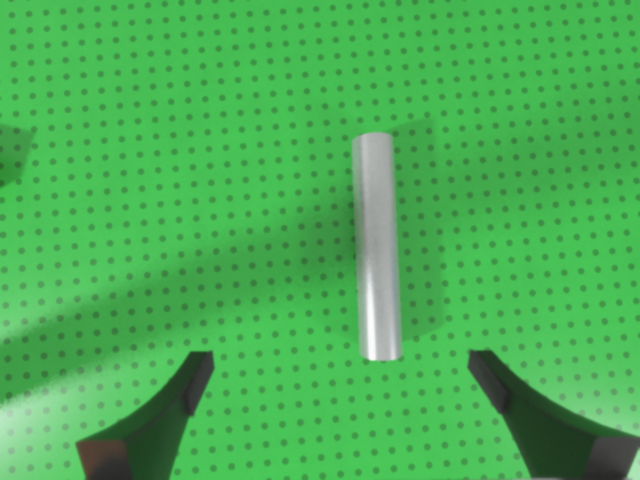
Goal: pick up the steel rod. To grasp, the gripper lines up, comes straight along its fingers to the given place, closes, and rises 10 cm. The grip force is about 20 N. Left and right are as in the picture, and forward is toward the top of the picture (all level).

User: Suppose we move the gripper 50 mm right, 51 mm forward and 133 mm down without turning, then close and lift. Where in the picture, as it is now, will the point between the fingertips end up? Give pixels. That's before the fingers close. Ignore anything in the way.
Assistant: [388, 240]

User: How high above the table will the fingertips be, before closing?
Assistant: 9 mm

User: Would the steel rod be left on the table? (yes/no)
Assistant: no
